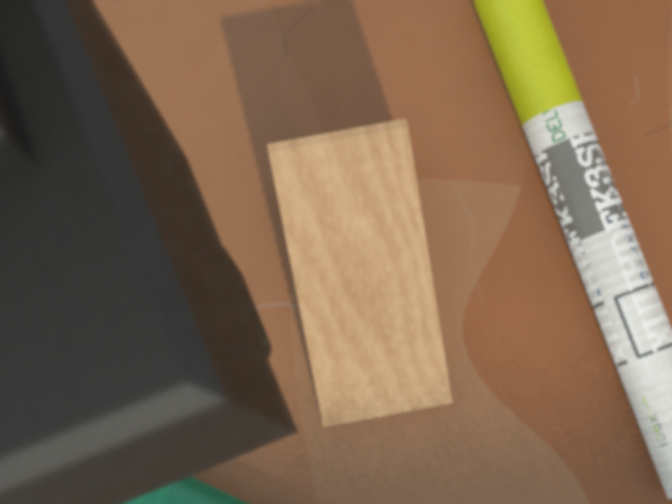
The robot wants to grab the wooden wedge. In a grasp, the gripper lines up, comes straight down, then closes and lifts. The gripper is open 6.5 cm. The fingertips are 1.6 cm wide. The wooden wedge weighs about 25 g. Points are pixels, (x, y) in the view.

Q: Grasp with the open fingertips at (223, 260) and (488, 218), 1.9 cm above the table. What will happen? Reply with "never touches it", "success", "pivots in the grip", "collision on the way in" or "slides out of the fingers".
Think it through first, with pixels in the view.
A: Way in: clear.
The fingers overlap it by 0.8 cm from their tips.
Width at the pads: 3.2 cm
Once gripped, the pads press on it head-on.
Weight: about 25 g
Center of mass: (356, 245), 0.1 cm horizontally from the middle of where it's gripped
The pads can hold that.
Answer: success
